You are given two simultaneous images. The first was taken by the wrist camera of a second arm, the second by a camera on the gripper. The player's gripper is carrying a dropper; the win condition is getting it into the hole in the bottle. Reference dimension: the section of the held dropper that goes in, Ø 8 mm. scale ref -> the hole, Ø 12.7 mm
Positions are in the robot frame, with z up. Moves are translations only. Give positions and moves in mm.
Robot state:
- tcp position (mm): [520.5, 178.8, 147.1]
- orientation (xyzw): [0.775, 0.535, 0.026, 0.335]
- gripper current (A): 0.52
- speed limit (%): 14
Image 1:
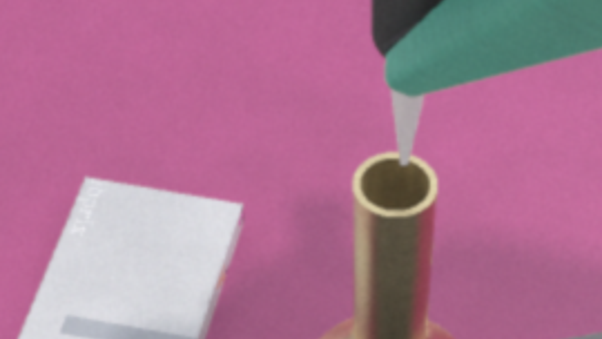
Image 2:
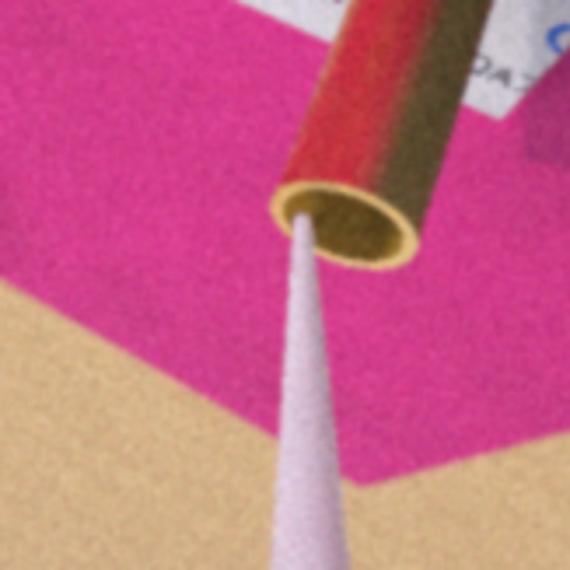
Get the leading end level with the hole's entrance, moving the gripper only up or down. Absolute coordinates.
[520.5, 178.8, 145.4]
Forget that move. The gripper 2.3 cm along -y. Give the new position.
[520.5, 155.8, 147.1]
